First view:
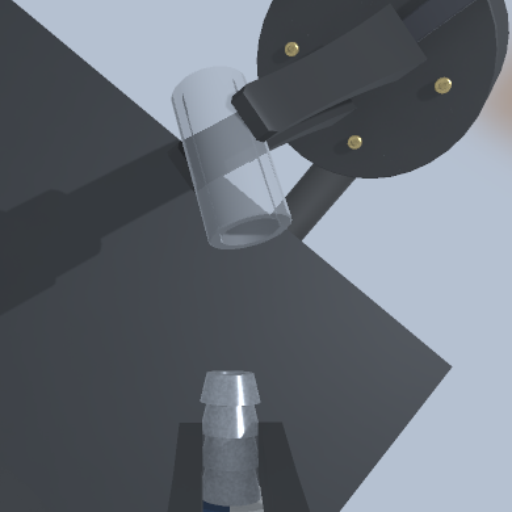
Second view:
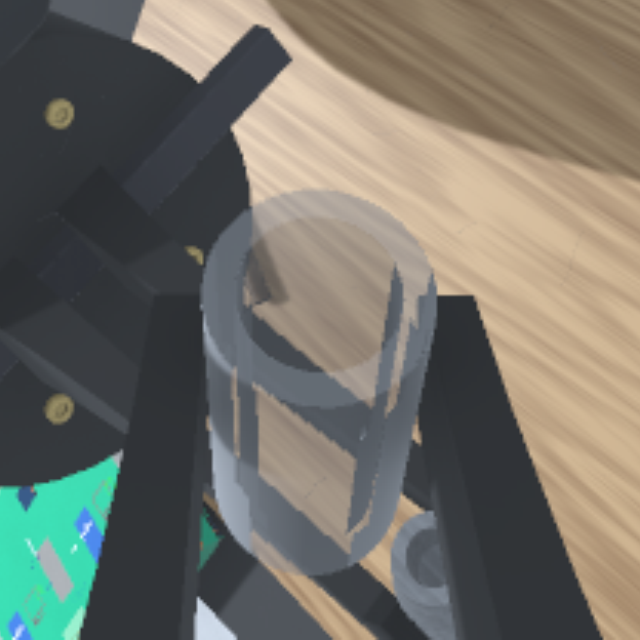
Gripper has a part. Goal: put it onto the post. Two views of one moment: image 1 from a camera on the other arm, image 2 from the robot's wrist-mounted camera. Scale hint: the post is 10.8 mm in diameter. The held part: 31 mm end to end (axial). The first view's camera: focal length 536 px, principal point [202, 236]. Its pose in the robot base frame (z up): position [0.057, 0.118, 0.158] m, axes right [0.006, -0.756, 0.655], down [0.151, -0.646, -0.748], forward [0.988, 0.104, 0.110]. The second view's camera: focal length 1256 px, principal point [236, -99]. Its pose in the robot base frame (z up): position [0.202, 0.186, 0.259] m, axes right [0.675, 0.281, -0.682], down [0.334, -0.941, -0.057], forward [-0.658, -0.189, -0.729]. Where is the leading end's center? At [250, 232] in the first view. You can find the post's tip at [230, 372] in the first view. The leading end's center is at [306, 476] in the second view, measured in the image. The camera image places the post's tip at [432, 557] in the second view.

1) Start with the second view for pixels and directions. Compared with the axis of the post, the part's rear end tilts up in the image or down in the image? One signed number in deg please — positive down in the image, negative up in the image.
-2

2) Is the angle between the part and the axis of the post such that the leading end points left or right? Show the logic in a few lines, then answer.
Leading end at [306, 476]
30 mm back along its center line: [318, 301]
If it were straight, that would be at [172, 324]
The difference has a component of 139.3 px right
At about 14.19 px/mm, that's 139.3 / 14.19 = 9.8 mm
Its rear end leans asin(9.8 / 30) = 19° that way, so its leading end points left
=> Left

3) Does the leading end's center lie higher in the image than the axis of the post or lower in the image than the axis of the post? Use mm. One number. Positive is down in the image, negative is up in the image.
0.1
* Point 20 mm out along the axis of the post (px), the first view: [230, 262]
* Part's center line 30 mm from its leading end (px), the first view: [210, 98]
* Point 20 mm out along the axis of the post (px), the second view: [378, 487]
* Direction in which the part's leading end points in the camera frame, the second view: [0.01, 0.71, 0.70]
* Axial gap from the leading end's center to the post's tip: 25.1 mm
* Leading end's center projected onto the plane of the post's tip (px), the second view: [384, 564]
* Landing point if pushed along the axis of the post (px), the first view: [251, 375]
